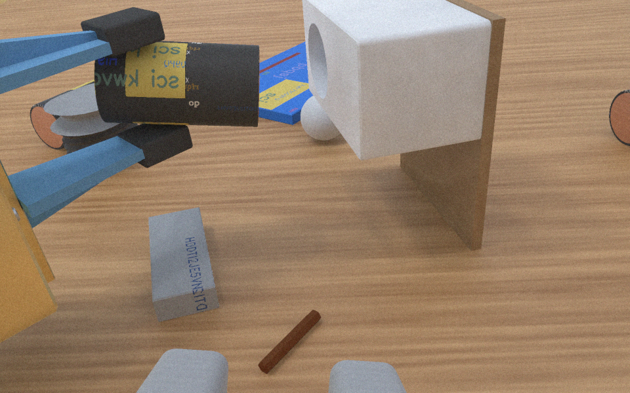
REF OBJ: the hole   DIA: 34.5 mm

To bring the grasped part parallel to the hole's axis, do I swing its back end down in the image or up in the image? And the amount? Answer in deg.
11° down

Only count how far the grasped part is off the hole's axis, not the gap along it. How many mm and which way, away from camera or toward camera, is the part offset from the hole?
27.7 mm toward the camera.

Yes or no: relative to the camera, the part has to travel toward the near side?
No

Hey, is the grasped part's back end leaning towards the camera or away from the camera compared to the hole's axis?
away

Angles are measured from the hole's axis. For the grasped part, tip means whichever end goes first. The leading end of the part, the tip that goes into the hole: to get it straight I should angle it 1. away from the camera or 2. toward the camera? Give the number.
1

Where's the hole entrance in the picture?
(317, 61)

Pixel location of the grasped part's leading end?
(258, 86)

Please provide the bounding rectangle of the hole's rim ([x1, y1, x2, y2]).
[308, 23, 327, 98]

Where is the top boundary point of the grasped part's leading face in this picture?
(259, 45)

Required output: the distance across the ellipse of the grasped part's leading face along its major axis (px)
81

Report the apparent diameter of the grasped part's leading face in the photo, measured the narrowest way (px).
2

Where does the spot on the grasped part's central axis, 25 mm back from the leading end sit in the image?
(196, 84)

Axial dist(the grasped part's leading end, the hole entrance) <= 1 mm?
no

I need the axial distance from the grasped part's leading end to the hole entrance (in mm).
32.2

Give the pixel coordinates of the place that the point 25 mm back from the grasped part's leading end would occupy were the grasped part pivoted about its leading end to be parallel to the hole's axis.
(197, 96)

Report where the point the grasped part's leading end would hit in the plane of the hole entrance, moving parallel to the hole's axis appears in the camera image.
(334, 75)
